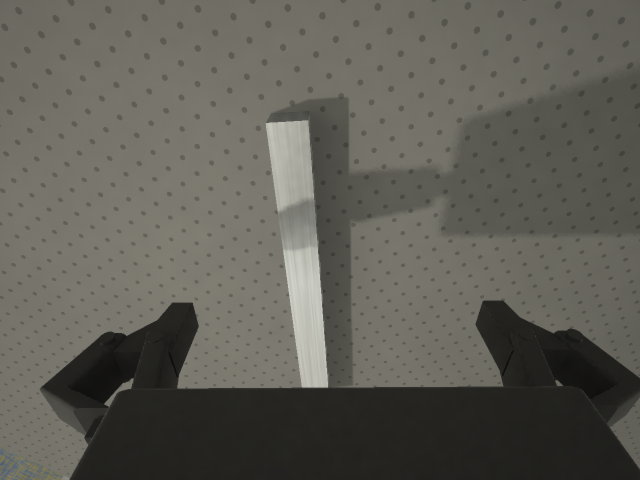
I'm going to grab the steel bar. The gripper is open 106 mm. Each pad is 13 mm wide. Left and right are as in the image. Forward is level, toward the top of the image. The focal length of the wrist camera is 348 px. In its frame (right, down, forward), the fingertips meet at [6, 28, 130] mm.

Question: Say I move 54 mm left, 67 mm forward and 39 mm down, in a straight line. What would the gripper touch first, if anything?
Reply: Nothing
